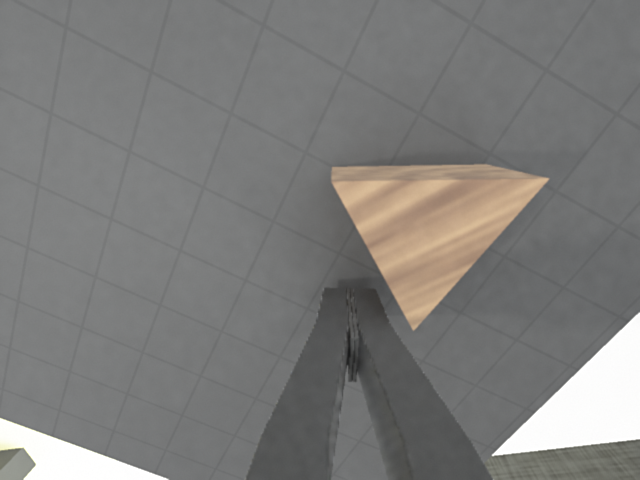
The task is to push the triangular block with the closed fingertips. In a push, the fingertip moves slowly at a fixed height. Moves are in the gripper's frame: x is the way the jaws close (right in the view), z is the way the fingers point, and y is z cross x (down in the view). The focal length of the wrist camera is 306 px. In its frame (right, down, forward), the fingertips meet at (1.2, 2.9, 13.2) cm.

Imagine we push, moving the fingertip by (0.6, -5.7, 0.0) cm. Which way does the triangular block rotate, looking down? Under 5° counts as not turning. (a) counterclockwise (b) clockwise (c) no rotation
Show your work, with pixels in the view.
The push goes from (348, 306) to (371, 172).
In the view, it goes mostly up.
The center of mass is at (414, 219). Projected to the push's height, it's at (406, 211).
The push's line passes left of the center of mass.
Pushing up, left of the center of mass, turns it clockwise.
Answer: b

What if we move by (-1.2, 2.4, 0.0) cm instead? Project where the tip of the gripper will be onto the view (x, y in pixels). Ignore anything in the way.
(320, 350)
